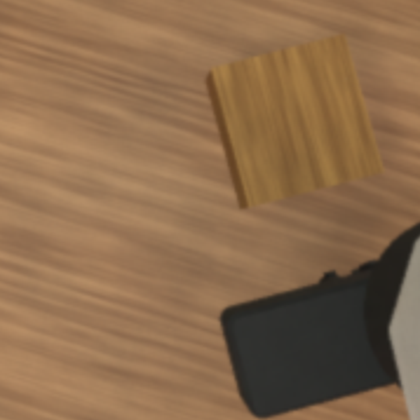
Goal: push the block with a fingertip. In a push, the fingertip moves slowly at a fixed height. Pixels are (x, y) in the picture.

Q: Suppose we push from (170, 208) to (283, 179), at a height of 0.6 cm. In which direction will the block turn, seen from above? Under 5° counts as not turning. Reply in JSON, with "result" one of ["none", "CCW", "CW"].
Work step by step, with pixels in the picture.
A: In the picture, it goes mostly right.
The center of mass is at (290, 124).
The push's line passes below the center of mass.
Pushing right, below the center of mass, turns it counterclockwise.
Answer: {"result": "CCW"}
